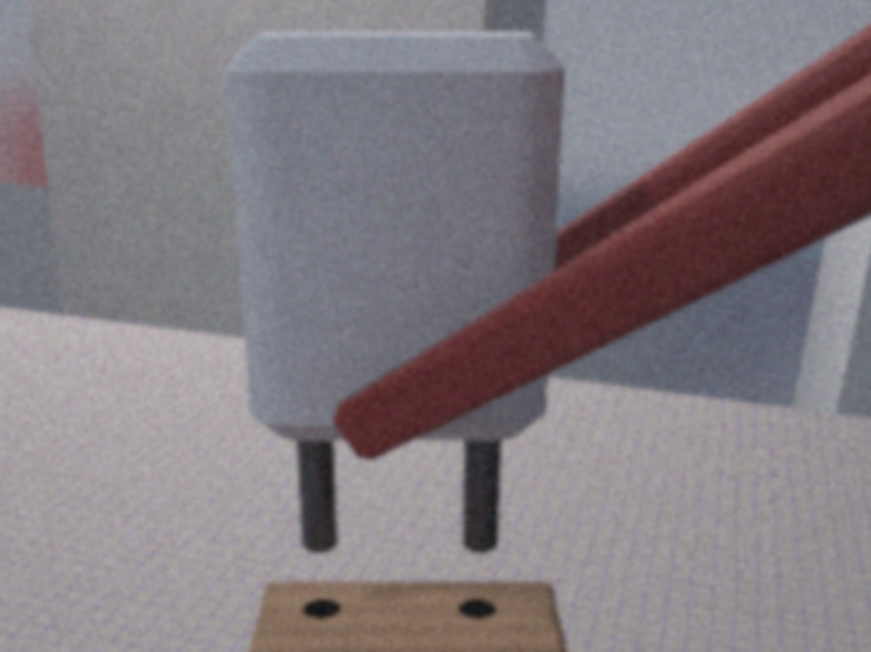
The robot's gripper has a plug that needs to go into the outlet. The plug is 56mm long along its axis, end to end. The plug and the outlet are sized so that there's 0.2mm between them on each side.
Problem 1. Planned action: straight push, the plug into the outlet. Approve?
Yes. It's lined up and straight, so slide it straight in.
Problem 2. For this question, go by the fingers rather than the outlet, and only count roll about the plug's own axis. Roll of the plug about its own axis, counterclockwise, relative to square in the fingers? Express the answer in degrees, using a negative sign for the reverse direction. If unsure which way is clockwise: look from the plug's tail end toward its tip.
14
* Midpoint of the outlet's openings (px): (399, 608)
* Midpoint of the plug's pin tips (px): (399, 547)
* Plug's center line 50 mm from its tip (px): (396, 103)
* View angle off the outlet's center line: 58°
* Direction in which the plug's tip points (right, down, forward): [0.00, 0.91, 0.41]
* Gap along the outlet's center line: 8.6 mm
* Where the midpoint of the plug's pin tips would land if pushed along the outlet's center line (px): (400, 608)
